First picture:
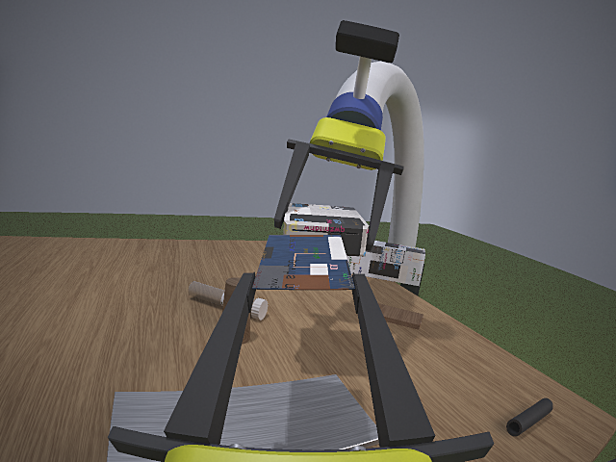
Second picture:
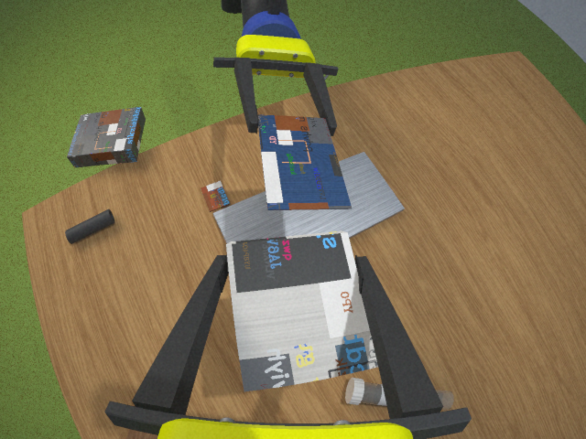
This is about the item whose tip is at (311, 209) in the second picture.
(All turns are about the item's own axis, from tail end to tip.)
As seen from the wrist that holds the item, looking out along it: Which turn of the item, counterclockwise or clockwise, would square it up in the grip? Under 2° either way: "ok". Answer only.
ok
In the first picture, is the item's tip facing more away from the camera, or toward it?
away
